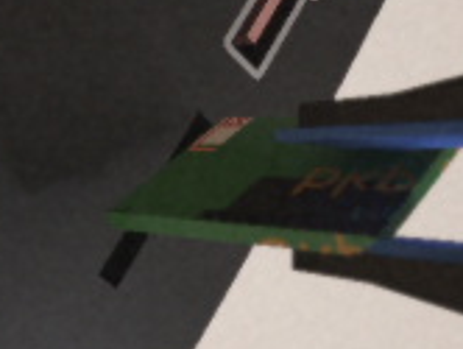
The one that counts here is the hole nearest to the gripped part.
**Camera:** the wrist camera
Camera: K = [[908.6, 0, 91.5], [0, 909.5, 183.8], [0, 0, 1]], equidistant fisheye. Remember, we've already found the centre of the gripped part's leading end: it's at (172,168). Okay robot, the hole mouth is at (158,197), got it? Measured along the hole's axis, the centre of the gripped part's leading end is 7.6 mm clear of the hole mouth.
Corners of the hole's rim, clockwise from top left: (198,110), (214,126), (116,289), (97,274)
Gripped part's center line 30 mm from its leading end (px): (409,181)
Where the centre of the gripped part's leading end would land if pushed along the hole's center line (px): (136,168)

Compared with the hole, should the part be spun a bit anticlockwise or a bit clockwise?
anticlockwise

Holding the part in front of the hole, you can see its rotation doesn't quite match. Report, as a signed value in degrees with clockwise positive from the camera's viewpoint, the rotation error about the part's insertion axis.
+26 degrees

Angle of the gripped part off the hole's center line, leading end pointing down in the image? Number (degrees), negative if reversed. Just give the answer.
-1

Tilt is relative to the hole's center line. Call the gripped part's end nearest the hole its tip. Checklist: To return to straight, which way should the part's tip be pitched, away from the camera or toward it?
The tip should be pitched 15° away from the camera.

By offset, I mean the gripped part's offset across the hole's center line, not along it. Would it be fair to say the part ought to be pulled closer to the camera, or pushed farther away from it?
pushed

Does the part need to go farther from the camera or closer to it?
Farther from the camera, by 3 mm.

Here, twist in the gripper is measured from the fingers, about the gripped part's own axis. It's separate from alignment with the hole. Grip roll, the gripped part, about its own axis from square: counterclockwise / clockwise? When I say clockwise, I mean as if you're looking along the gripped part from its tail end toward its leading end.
Counterclockwise
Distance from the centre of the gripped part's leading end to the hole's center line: 5 mm
